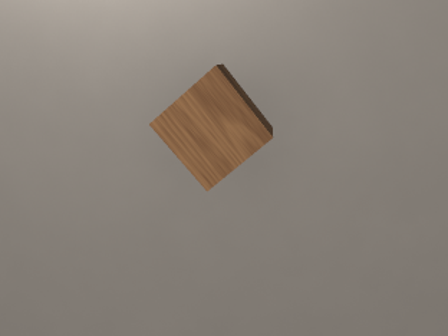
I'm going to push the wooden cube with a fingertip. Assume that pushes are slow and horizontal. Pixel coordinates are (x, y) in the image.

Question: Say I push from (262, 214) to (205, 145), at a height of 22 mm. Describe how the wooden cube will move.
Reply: It slides, and turns clockwise by about 35° (seen from above).
